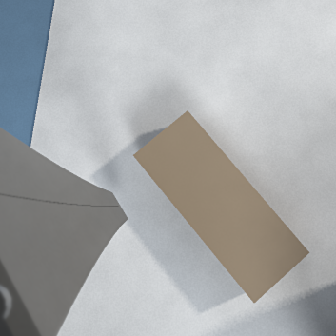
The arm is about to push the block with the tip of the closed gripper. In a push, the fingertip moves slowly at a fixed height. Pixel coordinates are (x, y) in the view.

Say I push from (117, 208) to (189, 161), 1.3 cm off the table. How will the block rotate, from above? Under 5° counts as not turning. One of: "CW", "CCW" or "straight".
CW

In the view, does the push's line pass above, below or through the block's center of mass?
Above it

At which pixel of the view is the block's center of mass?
(219, 202)
